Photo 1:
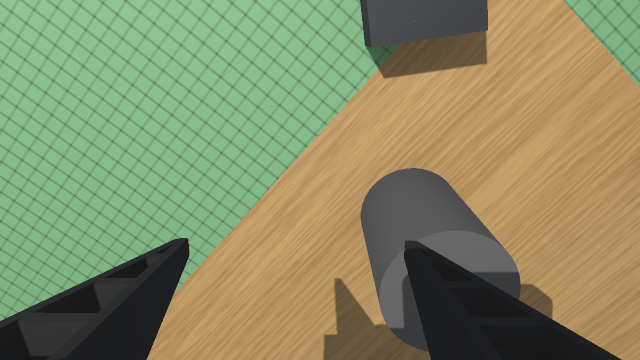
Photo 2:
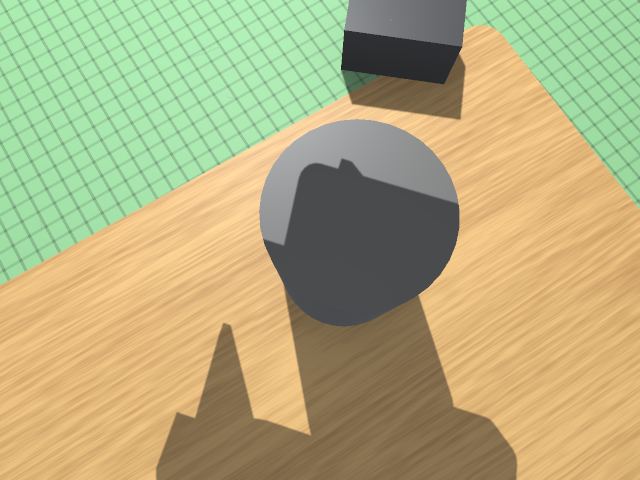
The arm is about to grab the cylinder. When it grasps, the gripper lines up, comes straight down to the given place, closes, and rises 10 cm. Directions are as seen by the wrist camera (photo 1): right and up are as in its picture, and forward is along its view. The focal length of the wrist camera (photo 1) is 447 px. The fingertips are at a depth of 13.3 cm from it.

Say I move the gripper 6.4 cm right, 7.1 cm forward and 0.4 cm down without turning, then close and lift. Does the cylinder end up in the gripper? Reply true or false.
false
